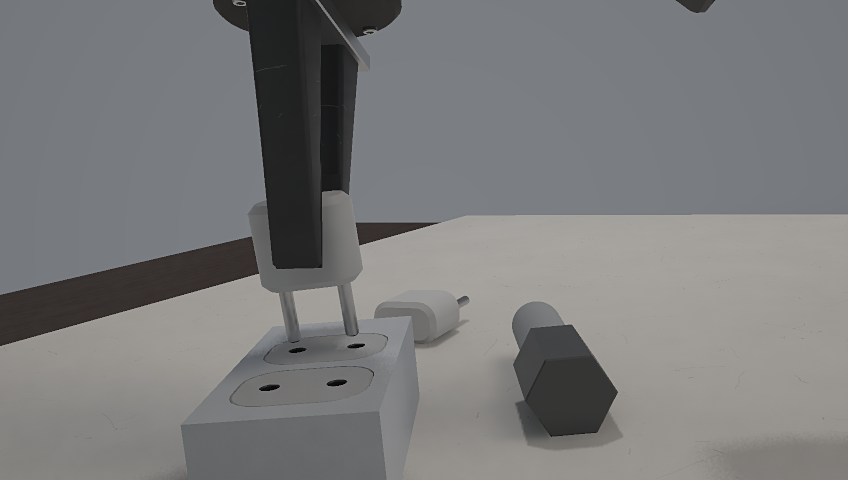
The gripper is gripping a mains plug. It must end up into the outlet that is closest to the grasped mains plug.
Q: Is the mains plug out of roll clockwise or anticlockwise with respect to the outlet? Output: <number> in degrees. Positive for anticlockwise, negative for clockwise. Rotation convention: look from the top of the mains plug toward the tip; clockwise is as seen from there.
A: -3
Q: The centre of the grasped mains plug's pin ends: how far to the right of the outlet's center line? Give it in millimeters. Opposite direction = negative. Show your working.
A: Tip at [323, 338], outlet at [326, 348]
Gap along the axis ≈ 3.6 mm
Pushed straight in, it lands at [324, 349]
Its miss has a component of 1.9 px to the left
Scale that way ≈ 3.17 px/mm
Offset = 1.9 / 3.17 = 0.6 mm
Answer: -0.6
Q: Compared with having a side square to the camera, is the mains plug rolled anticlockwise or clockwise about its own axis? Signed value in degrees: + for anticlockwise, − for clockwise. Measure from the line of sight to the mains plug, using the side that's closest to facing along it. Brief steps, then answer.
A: Across its tip, its midline runs from [288, 341] to [359, 334]
Square to the camera, that would run from [287, 345] to [359, 331]
So it's rolled about 16° clockwise
Answer: -16
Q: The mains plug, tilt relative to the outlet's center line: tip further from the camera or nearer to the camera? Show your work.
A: If it were straight, the mains plug would be seen about 76° from end-on
It's seen about 73° from end-on
Its top leans 76 - 73 = 3° nearer to the camera, so its tip points further from the camera
Answer: further
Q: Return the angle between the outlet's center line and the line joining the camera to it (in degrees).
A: 75°
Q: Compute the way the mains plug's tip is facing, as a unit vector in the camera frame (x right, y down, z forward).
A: [0.15, 0.97, 0.20]
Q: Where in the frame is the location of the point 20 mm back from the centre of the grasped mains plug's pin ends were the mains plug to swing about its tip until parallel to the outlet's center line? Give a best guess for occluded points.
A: [316, 276]
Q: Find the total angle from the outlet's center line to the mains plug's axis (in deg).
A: 4°
